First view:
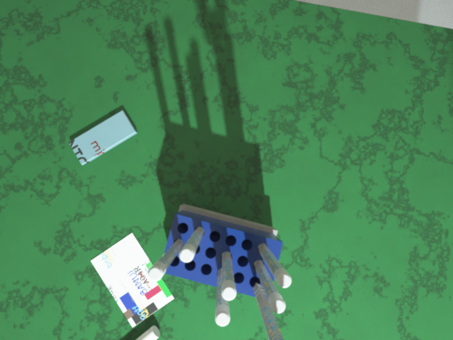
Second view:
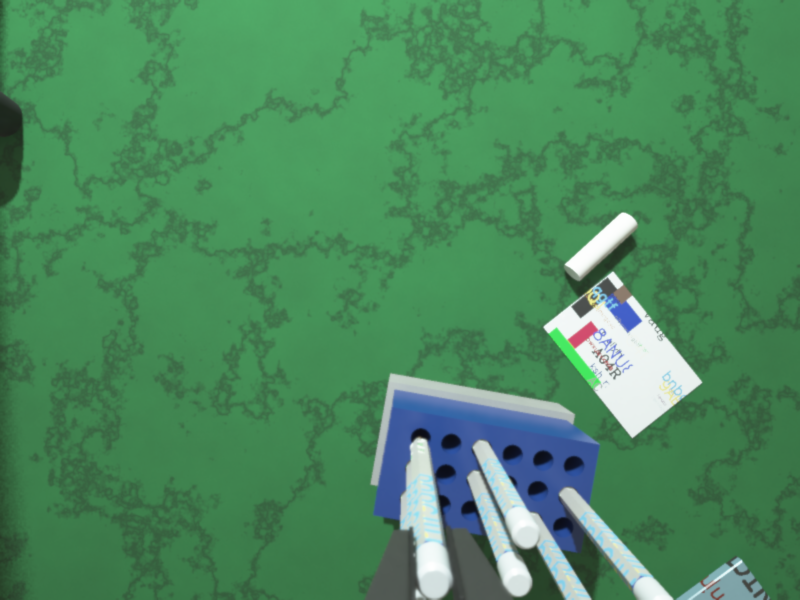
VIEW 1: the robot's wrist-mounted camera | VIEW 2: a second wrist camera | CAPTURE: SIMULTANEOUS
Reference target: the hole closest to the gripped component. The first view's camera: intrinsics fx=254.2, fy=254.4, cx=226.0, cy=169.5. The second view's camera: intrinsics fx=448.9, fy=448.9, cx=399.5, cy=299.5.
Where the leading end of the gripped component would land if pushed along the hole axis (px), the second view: (419, 437)
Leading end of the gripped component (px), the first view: (255, 282)
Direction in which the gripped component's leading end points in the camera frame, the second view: [0.01, 0.00, 1.00]
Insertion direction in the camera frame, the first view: [-0.02, 0.08, 1.00]
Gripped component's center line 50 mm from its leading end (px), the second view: (423, 481)
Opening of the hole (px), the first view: (254, 282)
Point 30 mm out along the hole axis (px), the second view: (423, 461)
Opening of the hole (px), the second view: (420, 438)
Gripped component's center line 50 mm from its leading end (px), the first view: (265, 310)
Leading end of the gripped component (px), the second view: (419, 437)
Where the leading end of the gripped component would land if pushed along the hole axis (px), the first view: (255, 282)
